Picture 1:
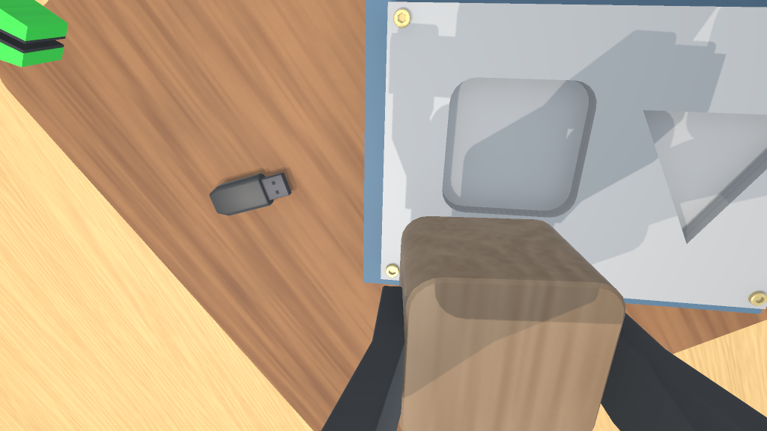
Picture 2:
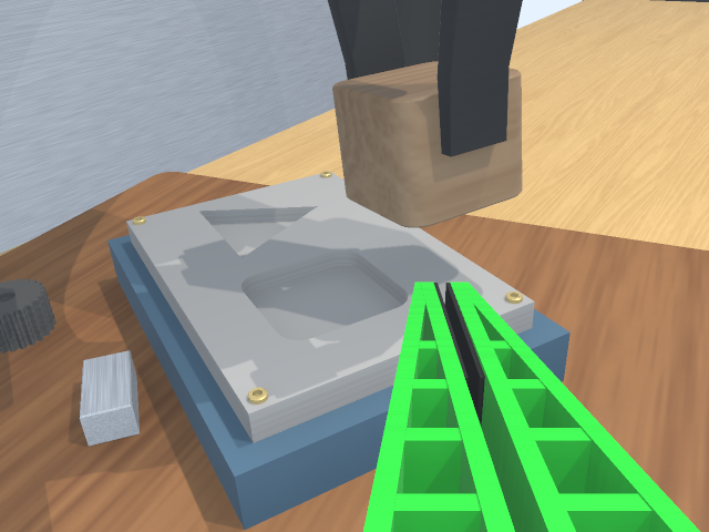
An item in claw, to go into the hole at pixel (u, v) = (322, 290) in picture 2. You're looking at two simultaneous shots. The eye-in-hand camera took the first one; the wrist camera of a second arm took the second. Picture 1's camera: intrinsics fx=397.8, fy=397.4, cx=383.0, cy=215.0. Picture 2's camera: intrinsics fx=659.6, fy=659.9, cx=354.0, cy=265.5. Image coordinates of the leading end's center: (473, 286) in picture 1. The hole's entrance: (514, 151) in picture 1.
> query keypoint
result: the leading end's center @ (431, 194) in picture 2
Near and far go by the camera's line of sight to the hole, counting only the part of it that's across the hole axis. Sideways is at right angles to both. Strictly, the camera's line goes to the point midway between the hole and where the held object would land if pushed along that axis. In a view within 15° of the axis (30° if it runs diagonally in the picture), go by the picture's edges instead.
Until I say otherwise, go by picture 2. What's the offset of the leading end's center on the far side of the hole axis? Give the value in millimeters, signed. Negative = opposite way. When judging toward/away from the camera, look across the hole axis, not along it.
7

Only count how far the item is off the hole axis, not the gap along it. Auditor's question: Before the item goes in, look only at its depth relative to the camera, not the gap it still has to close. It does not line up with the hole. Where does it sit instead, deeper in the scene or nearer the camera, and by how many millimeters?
Deeper in the scene, 7 mm

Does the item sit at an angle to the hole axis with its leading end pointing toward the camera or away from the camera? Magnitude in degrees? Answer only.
toward, 4 degrees

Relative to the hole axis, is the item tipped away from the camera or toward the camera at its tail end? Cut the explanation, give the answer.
away

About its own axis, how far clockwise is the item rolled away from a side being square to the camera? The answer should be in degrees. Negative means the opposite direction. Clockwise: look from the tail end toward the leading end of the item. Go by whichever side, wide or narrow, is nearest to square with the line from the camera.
-34

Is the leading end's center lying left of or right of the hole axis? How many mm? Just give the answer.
right, 44 mm

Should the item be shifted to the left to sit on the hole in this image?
Yes

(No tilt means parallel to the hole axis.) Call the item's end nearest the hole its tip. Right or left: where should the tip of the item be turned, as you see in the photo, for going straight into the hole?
left

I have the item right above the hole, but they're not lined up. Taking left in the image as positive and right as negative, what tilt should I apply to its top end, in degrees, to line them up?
-4°
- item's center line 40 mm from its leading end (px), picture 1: (502, 362)
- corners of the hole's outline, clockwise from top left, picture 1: (451, 76), (602, 81), (572, 218), (440, 210)
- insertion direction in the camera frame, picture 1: [0.11, -0.37, 0.92]
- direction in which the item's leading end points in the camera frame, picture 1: [0.02, -0.34, 0.94]
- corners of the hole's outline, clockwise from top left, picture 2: (234, 280), (349, 246), (417, 300), (288, 346)
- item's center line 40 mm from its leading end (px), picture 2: (423, 89)
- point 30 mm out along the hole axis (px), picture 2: (317, 223)
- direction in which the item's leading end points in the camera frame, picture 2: [0.12, 0.90, 0.43]
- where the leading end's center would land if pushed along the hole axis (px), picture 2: (430, 277)
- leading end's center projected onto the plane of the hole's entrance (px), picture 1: (464, 242)
